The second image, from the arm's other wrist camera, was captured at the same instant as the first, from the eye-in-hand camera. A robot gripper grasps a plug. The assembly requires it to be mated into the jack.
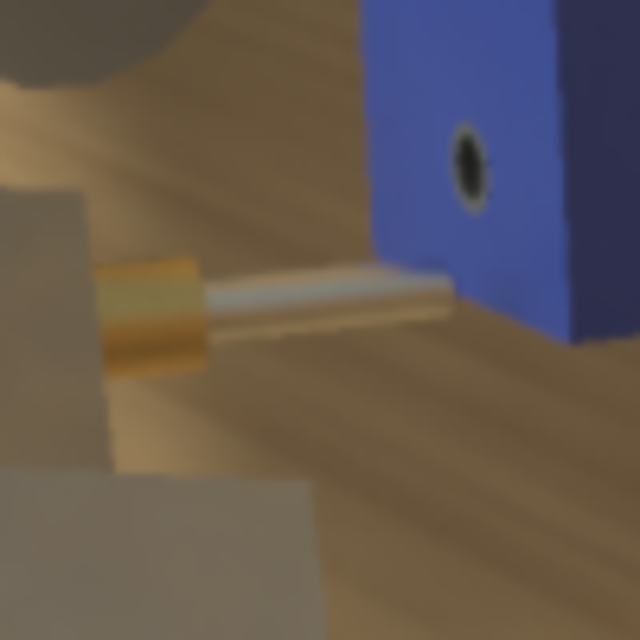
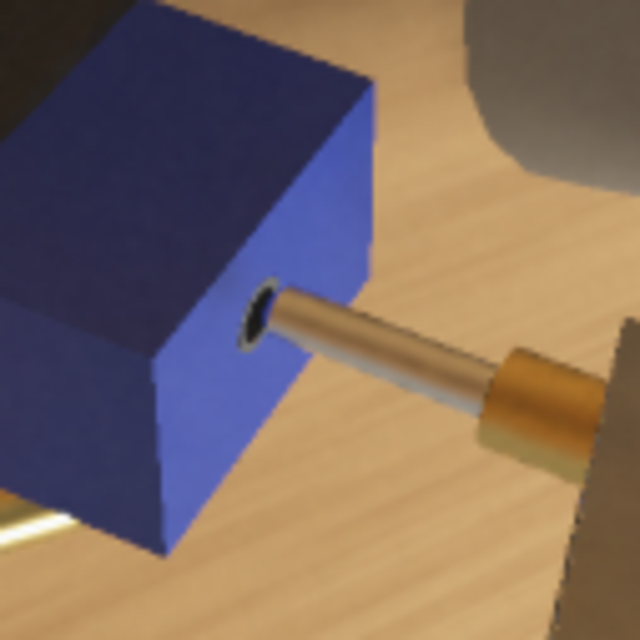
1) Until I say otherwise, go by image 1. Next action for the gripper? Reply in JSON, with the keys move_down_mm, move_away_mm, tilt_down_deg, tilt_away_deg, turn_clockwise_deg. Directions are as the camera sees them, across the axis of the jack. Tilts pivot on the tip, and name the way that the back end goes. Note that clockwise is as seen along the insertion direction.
{"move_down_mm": -7.6, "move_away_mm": 2.8, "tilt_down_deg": 0, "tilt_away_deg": 0, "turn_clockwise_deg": 0}
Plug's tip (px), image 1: [449, 285]
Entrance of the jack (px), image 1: [470, 168]
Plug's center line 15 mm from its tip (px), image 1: [234, 308]
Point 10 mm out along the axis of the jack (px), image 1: [332, 182]
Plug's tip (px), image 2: [273, 307]
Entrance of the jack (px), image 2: [258, 314]
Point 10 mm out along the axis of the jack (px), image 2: [376, 360]
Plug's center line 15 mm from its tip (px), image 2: [461, 381]
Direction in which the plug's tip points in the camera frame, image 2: [-0.92, -0.32, 0.22]
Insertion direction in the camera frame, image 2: [-0.92, -0.32, 0.23]
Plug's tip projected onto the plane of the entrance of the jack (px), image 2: [227, 289]
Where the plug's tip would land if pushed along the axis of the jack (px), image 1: [502, 279]
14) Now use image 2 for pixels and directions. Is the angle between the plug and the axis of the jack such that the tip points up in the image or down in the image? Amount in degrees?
0°
